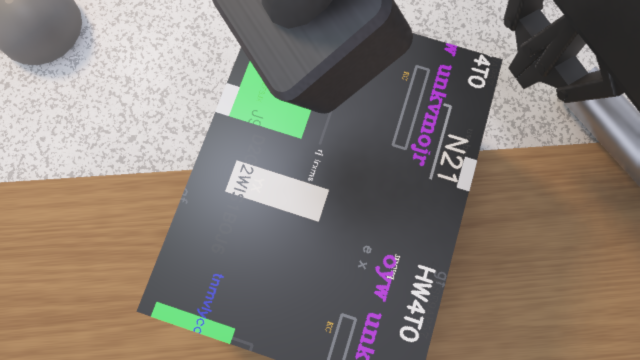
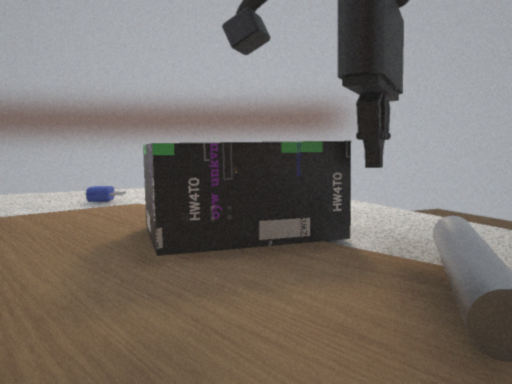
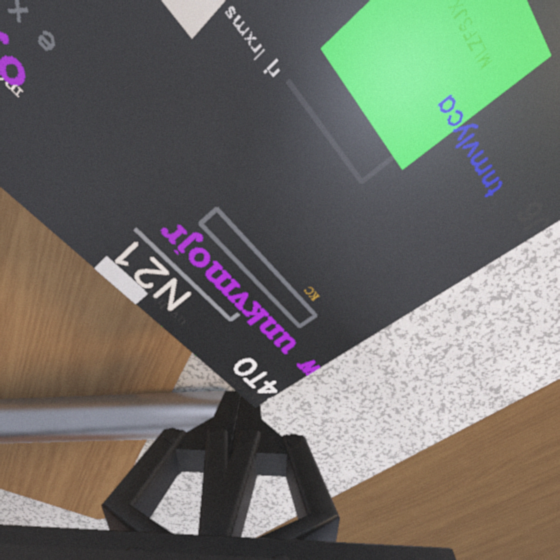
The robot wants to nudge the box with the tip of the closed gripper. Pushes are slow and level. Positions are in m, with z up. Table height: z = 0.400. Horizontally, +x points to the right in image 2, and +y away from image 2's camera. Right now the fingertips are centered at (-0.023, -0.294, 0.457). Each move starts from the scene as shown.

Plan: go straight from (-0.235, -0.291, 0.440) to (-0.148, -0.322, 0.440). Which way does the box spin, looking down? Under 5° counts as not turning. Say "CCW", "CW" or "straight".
CCW

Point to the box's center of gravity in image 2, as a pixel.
(239, 188)

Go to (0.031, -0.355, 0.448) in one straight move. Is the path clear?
Yes.
